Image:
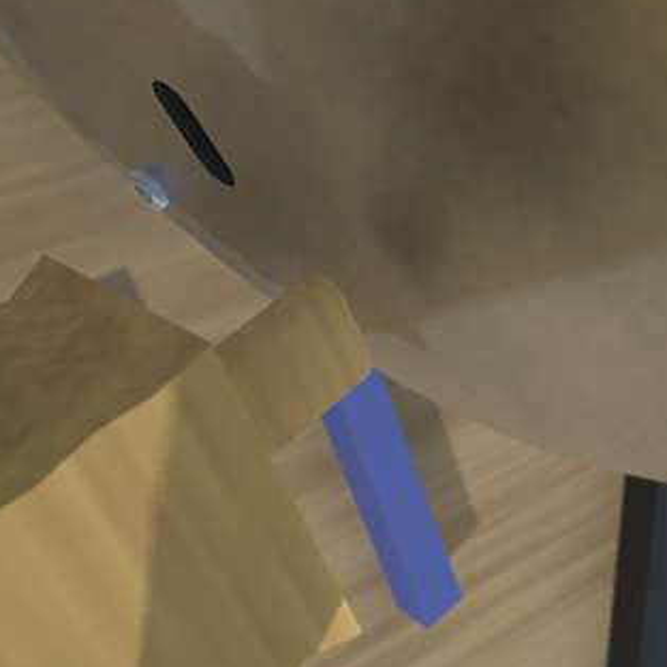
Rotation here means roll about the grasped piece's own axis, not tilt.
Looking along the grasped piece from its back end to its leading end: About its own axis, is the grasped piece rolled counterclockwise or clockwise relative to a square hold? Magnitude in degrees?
23.5° clockwise

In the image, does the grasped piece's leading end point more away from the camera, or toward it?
away
